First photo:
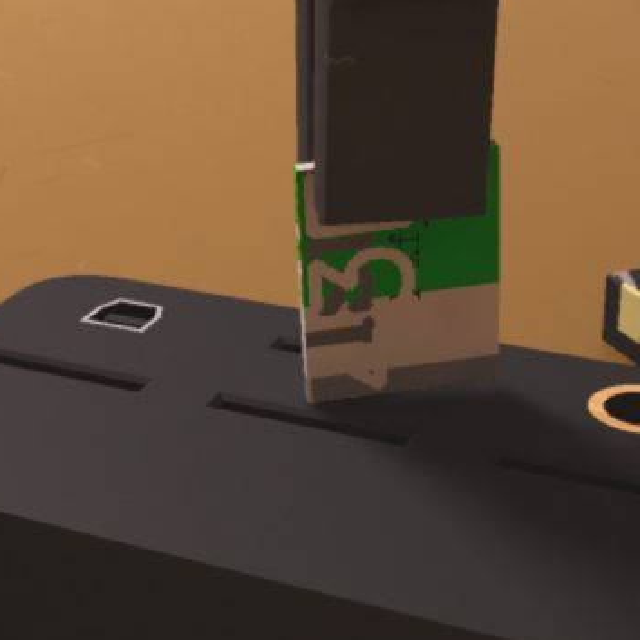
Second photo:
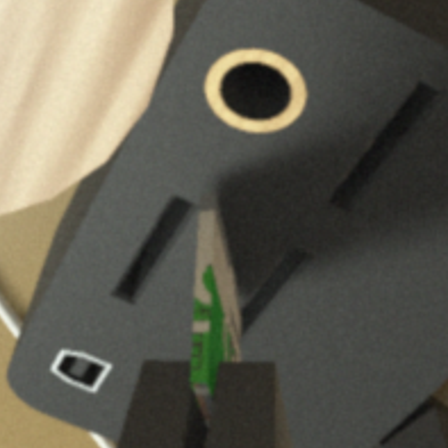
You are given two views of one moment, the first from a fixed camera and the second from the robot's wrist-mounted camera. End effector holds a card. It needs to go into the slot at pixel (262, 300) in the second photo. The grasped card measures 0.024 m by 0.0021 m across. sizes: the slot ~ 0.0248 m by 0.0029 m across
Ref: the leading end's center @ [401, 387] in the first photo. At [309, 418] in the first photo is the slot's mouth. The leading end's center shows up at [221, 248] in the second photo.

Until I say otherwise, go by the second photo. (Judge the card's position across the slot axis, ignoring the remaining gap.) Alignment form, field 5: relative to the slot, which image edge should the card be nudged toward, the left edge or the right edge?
Right edge

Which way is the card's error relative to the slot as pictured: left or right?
Left

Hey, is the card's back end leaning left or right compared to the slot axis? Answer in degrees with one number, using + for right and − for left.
6

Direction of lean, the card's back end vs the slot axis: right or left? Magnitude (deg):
right, 6 degrees

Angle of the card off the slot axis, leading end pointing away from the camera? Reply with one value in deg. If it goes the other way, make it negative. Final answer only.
-2

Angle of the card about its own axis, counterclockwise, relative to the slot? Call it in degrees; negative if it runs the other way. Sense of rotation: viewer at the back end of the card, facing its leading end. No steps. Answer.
34

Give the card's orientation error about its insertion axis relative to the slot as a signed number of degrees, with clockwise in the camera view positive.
-34°

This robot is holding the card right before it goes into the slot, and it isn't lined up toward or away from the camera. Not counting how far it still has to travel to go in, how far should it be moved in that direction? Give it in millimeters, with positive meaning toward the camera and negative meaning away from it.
-11.0 mm

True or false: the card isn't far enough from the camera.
True
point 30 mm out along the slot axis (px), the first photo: [310, 187]
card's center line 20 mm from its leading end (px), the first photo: [398, 245]
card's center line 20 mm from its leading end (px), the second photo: [218, 358]
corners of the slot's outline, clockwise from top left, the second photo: [291, 250], [308, 257], [237, 345], [222, 338]
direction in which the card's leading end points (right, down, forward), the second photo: [-0.11, -0.62, 0.77]
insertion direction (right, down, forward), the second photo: [-0.02, -0.58, 0.82]
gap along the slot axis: 1.0 mm
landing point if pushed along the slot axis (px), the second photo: [222, 244]
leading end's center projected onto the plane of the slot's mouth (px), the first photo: [401, 394]

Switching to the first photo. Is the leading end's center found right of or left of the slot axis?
right
